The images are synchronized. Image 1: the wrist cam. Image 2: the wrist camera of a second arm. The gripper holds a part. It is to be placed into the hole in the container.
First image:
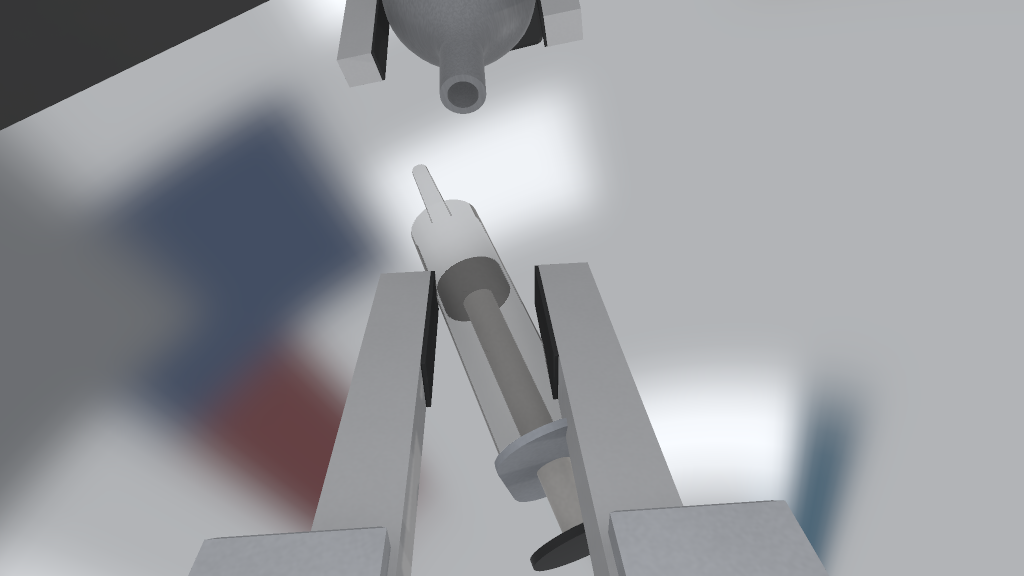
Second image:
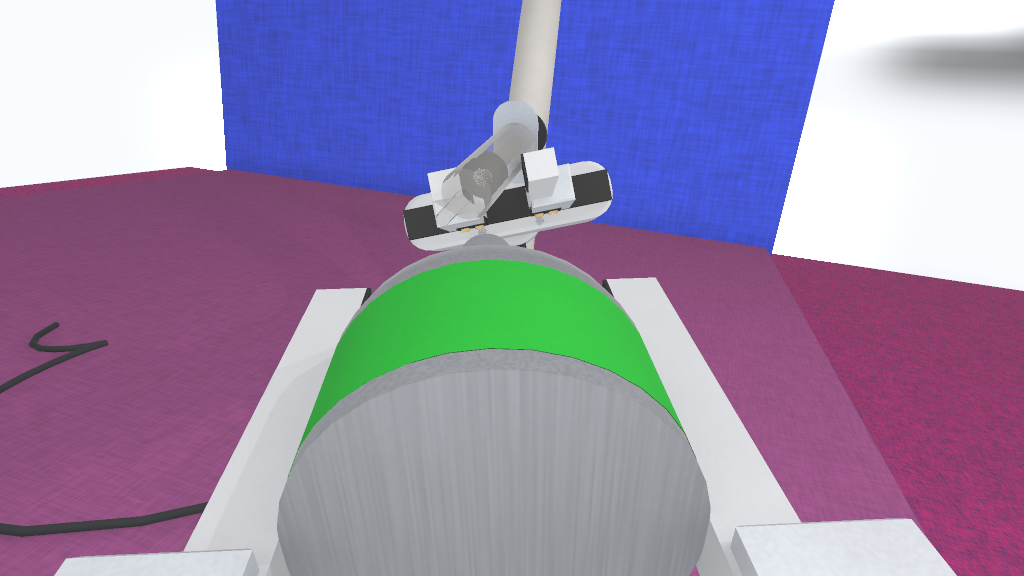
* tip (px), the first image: (419, 170)
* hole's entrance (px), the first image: (463, 94)
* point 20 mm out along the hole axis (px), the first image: (464, 139)
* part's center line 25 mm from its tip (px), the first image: (447, 232)
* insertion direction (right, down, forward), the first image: [-0.06, -0.83, 0.56]
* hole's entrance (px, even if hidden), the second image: (486, 258)
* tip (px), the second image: (442, 219)
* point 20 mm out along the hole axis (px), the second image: (485, 229)
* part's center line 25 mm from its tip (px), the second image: (468, 192)
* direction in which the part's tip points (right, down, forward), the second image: [-0.27, 0.48, -0.84]
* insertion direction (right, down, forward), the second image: [0.04, 0.48, -0.88]
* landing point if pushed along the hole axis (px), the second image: (436, 260)
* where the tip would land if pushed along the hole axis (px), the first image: (421, 102)
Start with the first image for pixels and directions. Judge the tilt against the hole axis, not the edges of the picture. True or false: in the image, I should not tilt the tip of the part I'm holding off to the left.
True
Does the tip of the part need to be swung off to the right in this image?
Yes.
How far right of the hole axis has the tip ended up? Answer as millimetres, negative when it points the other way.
-12.6
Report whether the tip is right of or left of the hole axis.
left
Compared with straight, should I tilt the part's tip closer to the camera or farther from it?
Closer to the camera.
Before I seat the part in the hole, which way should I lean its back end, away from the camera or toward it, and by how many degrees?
Away from the camera, by 4 degrees.
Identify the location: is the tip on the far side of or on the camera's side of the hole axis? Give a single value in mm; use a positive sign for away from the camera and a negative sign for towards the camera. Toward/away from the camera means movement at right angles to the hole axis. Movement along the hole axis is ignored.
3.3
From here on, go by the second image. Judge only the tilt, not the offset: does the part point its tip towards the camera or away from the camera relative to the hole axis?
away
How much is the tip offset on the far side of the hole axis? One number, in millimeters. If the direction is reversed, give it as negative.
1.4
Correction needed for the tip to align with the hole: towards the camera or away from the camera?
towards
